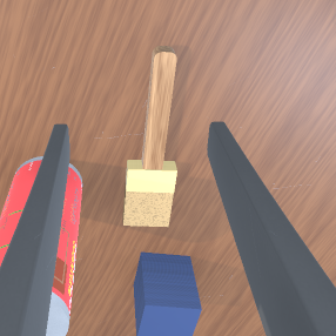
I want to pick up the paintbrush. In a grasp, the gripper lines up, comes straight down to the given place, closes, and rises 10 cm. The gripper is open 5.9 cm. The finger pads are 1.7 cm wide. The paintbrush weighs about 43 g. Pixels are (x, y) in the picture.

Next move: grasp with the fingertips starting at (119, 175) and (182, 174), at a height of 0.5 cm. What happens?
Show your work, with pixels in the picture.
Way in: clear.
The fingers overlap it by 0.8 cm from their tips.
Width at the pads: 4.5 cm
Once gripped, the pads press on it head-on.
Weight: about 43 g
Center of mass: (152, 161), 1.5 cm horizontally from the middle of where it's gripped
The pads can hold that.
Answer: It's held firmly, and lifts cleanly.
